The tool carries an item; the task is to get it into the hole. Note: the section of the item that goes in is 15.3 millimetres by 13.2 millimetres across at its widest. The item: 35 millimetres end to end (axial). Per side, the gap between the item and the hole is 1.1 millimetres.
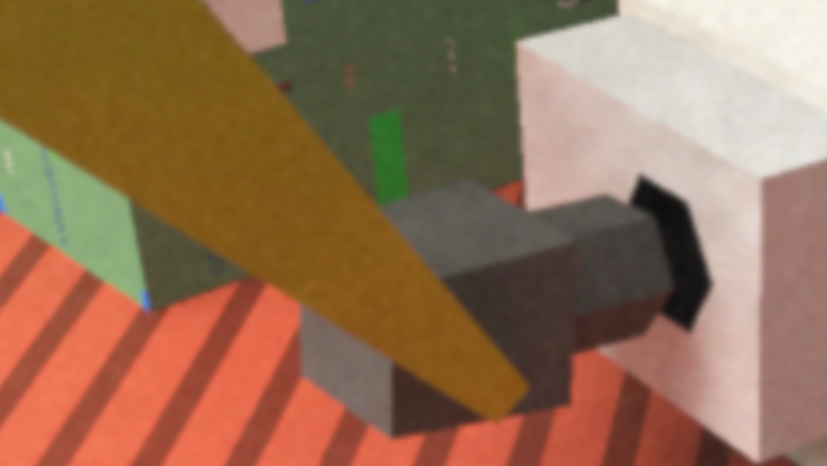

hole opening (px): [664, 254]
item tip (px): [630, 263]
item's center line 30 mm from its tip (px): [389, 324]
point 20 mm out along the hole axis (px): [503, 306]
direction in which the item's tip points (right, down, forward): [0.75, -0.31, 0.58]
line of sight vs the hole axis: 59°
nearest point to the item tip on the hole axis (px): [633, 264]
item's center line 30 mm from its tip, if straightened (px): [378, 344]
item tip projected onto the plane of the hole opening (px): [661, 253]

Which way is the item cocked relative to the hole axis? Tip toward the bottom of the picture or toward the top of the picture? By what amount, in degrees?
down, 3°

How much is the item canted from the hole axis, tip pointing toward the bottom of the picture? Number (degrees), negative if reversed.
3

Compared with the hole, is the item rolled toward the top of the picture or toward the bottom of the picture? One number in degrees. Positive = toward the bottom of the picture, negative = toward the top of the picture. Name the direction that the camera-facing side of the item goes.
0

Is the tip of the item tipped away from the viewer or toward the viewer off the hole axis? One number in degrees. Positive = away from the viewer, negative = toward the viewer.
7

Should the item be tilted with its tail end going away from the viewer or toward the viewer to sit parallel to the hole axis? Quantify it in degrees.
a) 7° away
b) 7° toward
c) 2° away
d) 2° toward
a
